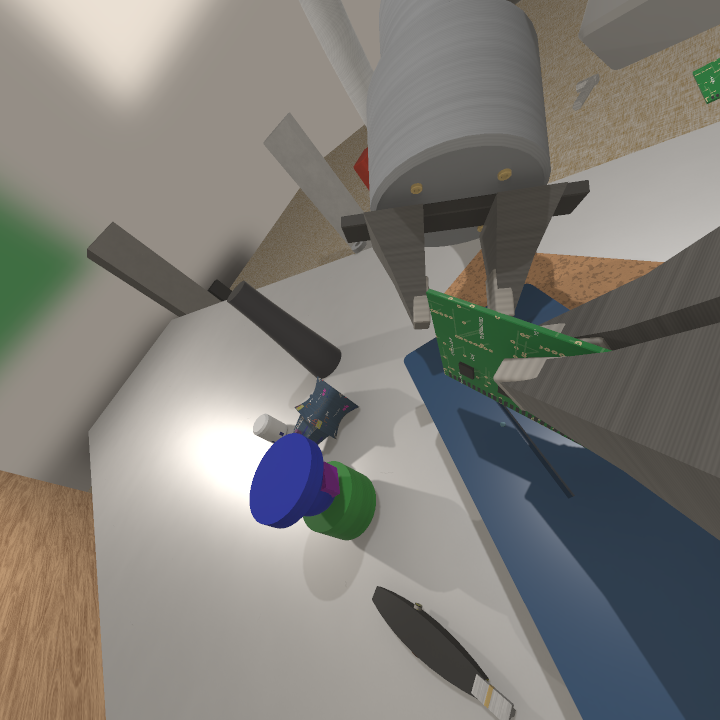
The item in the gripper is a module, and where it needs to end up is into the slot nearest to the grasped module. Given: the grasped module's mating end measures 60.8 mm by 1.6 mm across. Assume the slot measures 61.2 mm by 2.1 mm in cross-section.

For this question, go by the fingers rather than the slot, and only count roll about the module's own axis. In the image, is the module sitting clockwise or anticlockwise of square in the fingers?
clockwise

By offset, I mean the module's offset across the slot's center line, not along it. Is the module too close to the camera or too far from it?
Too close

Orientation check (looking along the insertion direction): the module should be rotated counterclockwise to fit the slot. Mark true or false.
False

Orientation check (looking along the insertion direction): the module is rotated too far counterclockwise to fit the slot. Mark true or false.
True

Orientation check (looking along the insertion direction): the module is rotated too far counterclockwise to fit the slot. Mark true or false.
True

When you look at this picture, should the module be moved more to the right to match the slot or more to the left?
left

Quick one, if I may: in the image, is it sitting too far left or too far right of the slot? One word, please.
right

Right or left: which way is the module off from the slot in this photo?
It's off to the right.

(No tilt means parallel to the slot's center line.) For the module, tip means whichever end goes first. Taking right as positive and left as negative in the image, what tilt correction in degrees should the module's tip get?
12°

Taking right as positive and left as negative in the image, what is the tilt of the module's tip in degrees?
-12°

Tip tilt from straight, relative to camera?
10° away from the camera.

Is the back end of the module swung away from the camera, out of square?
No

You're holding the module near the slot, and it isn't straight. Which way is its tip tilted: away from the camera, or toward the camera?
away
